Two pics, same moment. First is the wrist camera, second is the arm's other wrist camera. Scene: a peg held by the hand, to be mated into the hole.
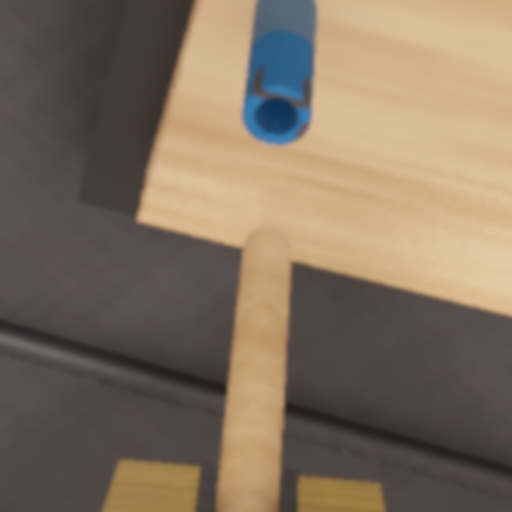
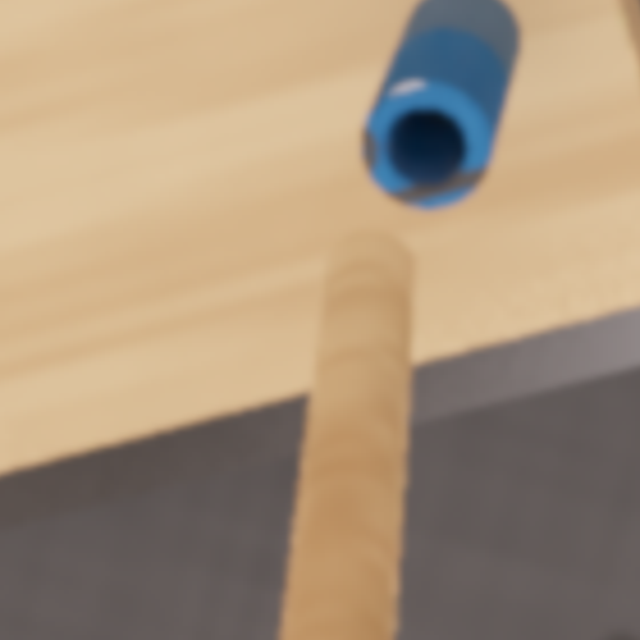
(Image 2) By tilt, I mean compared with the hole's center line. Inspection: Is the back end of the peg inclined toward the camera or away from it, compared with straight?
The back end is inclined 6° away from the camera.

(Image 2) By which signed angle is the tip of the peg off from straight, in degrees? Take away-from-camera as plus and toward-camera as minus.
-6°

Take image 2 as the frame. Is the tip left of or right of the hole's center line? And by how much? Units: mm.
0.6 mm left

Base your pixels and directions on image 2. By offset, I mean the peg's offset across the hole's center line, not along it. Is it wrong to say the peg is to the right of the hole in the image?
Yes

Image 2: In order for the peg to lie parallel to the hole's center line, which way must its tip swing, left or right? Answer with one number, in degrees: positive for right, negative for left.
6
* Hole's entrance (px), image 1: (276, 118)
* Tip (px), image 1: (267, 247)
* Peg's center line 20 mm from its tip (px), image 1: (260, 340)
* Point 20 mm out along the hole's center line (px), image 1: (268, 211)
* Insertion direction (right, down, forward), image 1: [0.09, -0.51, 0.85]
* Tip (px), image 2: (371, 270)
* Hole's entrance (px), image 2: (425, 147)
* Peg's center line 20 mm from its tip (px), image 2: (355, 444)
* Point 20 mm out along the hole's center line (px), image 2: (392, 243)
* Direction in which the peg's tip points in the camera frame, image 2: [0.07, -0.37, 0.92]
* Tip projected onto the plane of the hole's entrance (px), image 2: (417, 142)
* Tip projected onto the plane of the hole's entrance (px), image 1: (278, 122)

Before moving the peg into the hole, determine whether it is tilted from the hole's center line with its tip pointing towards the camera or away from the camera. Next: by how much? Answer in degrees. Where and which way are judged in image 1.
9° away

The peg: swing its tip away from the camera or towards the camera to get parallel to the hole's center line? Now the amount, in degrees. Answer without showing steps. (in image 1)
9° towards
